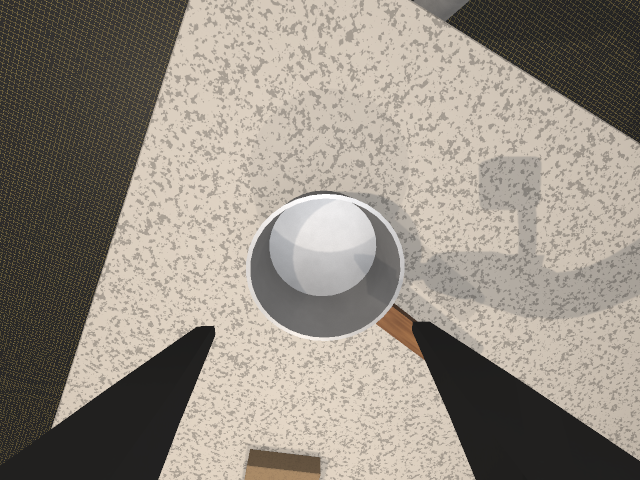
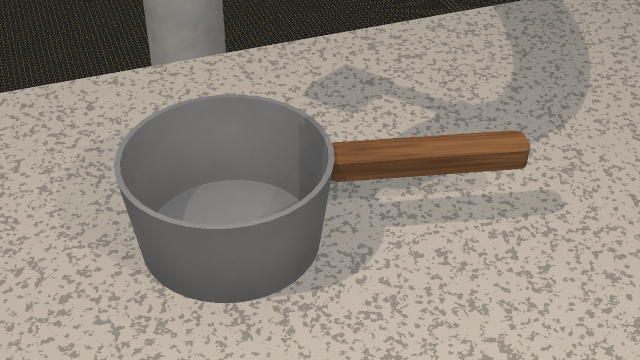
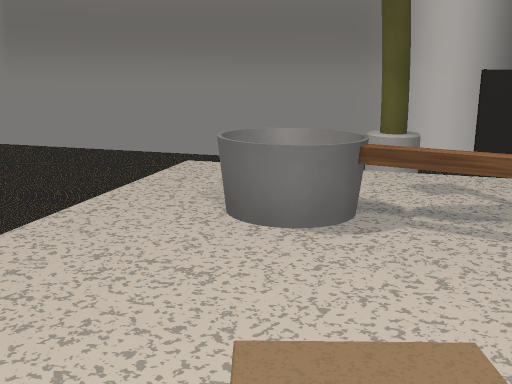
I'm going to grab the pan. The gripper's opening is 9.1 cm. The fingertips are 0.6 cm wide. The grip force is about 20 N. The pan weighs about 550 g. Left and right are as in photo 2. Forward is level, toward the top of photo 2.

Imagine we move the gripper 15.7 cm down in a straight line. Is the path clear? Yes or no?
No
